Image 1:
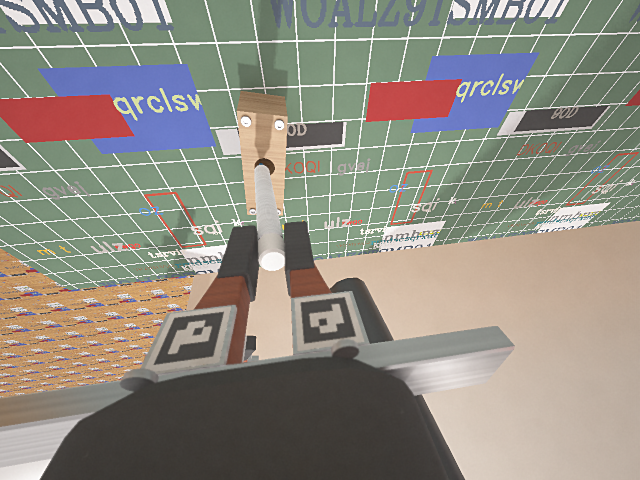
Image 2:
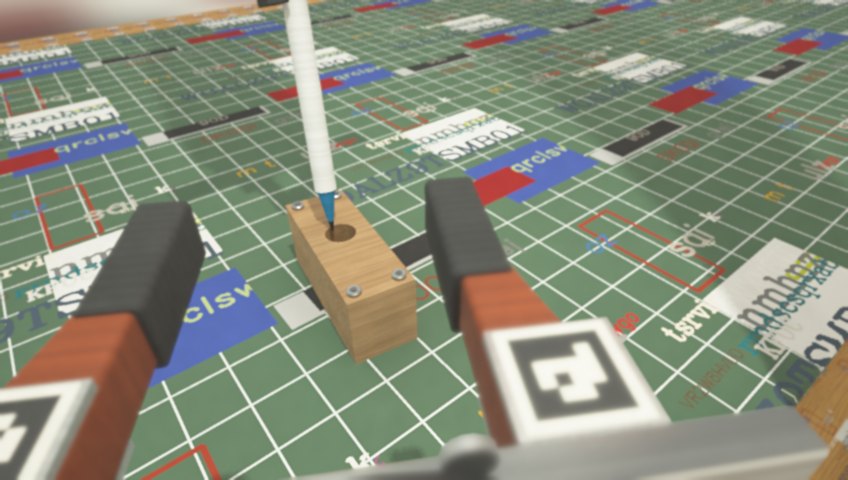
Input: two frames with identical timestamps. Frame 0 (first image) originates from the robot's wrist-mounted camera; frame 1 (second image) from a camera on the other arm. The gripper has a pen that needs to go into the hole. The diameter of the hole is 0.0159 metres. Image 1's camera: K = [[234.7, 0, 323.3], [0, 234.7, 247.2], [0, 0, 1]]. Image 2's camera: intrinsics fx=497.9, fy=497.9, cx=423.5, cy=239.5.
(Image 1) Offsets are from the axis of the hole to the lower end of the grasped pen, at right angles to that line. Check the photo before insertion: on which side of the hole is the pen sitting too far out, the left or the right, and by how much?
The left, 3.1 mm
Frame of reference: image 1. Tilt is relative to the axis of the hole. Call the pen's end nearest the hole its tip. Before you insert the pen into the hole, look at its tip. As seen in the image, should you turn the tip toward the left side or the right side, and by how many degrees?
The right side, 3 degrees
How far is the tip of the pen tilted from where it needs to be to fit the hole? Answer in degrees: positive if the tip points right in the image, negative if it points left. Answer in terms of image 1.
-3°
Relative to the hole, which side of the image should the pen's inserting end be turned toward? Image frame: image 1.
Right
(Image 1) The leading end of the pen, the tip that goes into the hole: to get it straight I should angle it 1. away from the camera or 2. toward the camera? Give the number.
2
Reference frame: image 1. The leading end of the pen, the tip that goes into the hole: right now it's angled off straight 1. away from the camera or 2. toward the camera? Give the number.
1
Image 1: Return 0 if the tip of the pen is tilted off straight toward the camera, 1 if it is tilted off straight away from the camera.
1
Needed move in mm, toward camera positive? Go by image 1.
-3.5 mm
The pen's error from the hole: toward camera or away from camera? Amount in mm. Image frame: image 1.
Toward camera, 3.5 mm.
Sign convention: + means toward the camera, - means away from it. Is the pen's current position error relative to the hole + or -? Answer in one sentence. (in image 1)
The error is +.
